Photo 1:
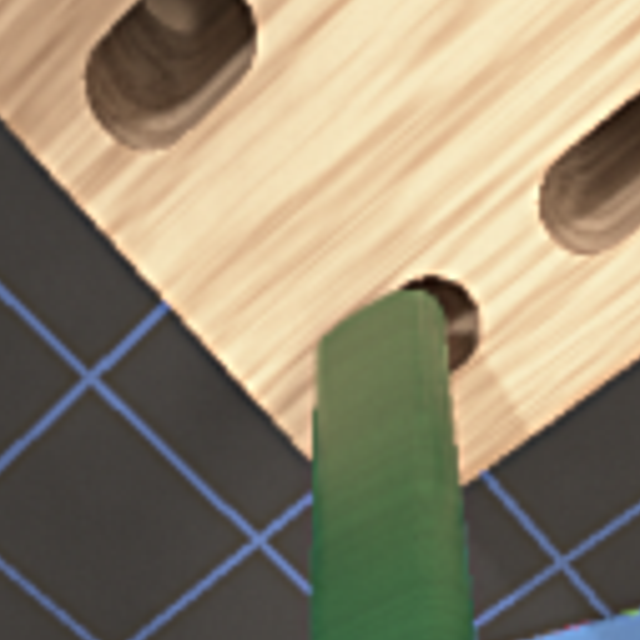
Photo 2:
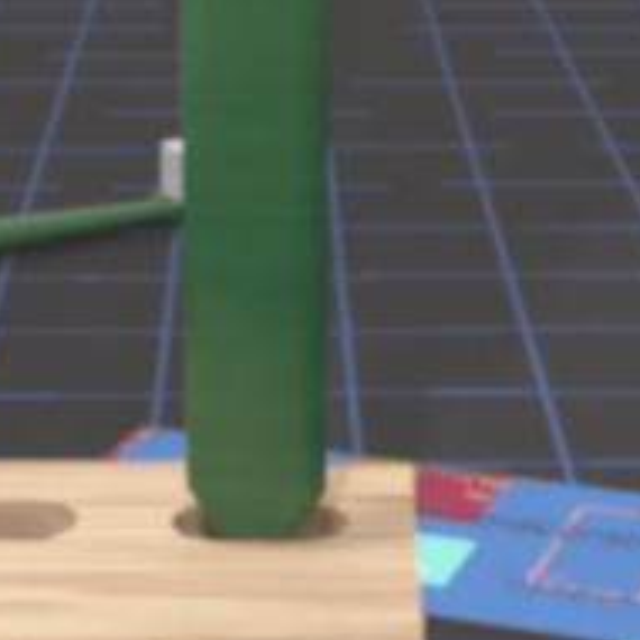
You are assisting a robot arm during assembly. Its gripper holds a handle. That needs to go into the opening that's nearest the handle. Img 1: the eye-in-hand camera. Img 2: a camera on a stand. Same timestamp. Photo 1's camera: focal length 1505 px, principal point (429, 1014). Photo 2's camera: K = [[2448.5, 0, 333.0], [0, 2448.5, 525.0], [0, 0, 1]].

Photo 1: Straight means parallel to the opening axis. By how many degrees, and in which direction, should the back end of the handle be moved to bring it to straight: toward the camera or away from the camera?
2.8°, toward the camera
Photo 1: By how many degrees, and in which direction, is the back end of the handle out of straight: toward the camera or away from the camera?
2.8°, away from the camera
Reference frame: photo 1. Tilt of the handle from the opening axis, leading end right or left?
left
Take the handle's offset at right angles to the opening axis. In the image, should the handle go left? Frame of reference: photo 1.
No
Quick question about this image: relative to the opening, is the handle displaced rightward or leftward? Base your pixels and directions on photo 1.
It's displaced leftward.
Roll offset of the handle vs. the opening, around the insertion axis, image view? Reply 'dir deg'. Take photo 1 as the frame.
cw 9.7
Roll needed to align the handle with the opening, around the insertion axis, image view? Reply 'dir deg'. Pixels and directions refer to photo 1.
ccw 9.7
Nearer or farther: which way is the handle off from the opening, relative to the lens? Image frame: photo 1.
Nearer
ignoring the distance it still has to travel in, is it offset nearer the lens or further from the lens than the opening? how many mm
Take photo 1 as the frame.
nearer the lens, 3.1 mm
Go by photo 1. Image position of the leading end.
(378, 319)
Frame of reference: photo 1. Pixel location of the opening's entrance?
(403, 349)
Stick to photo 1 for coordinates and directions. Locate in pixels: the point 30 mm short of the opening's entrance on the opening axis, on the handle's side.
(401, 511)
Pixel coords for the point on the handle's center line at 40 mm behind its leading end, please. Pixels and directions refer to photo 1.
(388, 569)
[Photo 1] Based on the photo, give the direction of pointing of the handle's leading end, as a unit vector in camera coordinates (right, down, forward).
[-0.04, -0.77, 0.64]
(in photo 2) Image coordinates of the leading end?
(256, 529)
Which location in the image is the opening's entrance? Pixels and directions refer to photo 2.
(259, 521)
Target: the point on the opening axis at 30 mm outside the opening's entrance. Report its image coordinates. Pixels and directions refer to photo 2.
(256, 202)
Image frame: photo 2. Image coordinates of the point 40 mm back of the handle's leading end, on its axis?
(255, 82)
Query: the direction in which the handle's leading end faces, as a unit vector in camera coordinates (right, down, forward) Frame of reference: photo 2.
[-0.01, 0.94, 0.34]
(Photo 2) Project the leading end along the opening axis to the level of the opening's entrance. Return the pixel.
(256, 538)
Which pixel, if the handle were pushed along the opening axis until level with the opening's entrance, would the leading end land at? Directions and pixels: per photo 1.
(378, 316)
